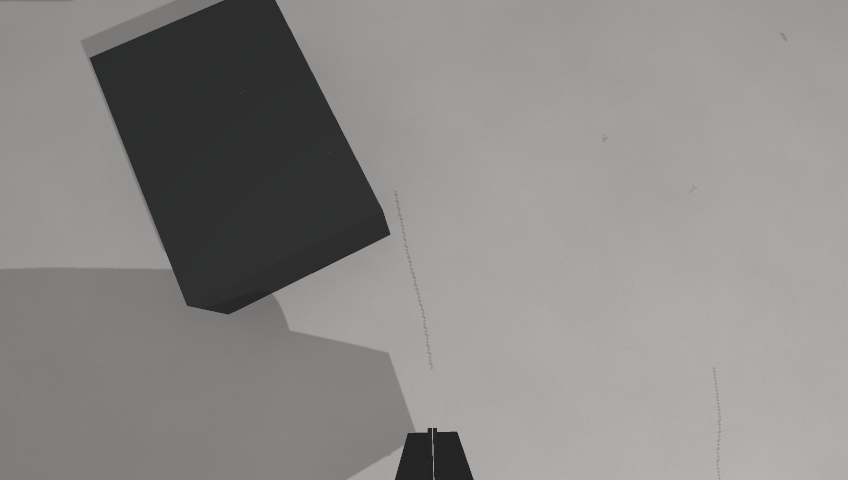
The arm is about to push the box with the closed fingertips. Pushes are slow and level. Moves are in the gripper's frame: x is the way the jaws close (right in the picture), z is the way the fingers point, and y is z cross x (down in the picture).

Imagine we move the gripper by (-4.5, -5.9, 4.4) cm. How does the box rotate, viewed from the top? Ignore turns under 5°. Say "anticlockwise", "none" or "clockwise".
none

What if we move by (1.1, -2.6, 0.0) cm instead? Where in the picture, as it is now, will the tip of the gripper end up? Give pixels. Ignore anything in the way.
(482, 364)
